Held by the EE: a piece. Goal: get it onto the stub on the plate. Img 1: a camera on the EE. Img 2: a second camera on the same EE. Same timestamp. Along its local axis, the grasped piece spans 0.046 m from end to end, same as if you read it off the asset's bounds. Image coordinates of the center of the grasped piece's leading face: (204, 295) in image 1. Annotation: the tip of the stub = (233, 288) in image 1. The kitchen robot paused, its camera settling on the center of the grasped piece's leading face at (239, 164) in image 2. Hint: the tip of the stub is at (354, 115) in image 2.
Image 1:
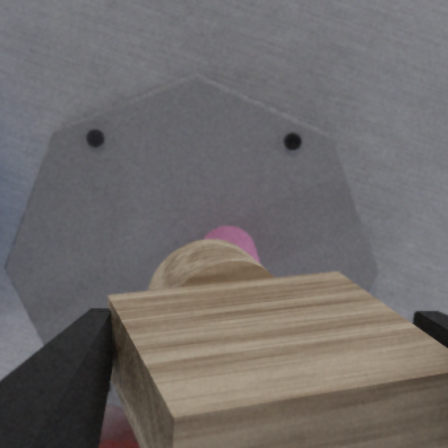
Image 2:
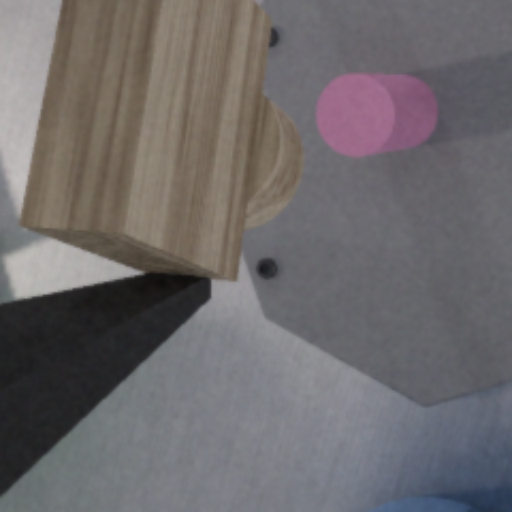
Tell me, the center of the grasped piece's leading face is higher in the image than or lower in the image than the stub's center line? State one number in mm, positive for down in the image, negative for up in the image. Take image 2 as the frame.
6
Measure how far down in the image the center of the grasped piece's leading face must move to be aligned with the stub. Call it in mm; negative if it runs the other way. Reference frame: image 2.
-6
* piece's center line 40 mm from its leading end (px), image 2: (121, 83)
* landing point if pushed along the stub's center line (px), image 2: (309, 153)
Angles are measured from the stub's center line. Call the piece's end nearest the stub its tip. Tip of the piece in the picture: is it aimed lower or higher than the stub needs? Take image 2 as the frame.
lower
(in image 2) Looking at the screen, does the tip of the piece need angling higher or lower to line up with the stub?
Higher
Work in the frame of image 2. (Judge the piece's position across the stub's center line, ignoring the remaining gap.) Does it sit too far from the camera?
Yes.
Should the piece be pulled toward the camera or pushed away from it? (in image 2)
pulled
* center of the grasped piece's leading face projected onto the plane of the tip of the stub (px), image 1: (202, 250)
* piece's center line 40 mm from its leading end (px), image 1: (307, 415)
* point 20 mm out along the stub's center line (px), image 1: (239, 322)
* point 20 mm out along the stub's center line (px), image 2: (311, 118)
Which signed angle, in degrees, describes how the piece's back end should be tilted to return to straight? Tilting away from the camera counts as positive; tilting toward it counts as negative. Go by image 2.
+6°
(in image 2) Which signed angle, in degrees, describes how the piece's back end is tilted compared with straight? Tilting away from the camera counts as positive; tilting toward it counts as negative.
-6°
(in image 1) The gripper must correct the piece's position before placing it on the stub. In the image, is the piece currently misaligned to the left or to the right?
To the left
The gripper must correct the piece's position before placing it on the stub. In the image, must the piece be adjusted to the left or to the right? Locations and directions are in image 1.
To the right
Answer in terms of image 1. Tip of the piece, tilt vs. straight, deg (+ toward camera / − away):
6°
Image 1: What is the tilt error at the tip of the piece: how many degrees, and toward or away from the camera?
6° toward the camera
